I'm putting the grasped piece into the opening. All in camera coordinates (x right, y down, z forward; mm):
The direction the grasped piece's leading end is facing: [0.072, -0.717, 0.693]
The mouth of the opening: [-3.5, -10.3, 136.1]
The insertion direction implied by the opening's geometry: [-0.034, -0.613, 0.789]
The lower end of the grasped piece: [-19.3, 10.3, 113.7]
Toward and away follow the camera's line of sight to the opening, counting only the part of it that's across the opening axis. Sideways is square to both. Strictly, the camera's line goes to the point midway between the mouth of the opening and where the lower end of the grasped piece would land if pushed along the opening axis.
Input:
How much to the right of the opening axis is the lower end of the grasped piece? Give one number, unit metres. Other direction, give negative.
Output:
-0.0165
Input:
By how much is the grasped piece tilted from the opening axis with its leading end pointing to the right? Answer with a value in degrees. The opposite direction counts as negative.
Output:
5
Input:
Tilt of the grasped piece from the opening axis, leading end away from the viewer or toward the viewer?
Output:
toward
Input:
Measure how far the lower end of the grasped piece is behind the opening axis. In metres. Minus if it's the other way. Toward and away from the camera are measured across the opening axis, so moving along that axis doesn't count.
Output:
0.0043
